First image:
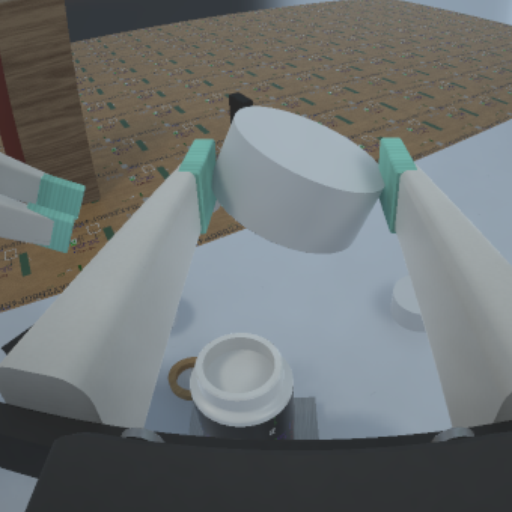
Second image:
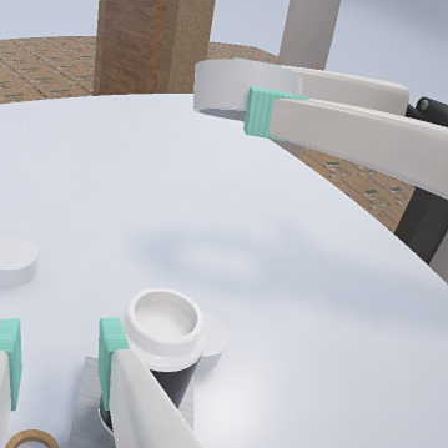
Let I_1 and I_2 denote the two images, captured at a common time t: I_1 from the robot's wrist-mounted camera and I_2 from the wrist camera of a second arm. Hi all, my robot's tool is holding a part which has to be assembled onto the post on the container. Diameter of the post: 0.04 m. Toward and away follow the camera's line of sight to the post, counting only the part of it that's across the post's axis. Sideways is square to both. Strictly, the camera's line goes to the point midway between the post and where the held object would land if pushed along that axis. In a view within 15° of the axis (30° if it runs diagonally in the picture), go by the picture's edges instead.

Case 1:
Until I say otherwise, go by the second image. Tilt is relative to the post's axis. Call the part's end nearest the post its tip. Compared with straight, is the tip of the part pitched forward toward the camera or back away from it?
The tip is pitched forward toward the camera.
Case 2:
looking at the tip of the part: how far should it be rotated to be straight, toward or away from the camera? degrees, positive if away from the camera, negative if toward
+23°
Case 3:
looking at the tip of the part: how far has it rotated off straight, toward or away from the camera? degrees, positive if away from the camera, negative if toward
-23°
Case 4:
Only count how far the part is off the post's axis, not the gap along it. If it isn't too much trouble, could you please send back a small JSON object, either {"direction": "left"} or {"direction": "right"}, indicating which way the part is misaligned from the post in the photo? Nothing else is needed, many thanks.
{"direction": "right"}
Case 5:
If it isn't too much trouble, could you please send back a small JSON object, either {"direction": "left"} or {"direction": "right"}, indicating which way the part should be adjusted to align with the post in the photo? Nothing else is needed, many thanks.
{"direction": "left"}
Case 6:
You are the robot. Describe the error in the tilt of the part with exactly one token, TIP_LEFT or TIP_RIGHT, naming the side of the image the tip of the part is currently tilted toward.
TIP_RIGHT
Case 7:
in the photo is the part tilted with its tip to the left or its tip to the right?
right
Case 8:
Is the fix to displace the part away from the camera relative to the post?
No
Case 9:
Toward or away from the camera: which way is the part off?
Away from the camera
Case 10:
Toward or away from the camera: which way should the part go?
Toward the camera
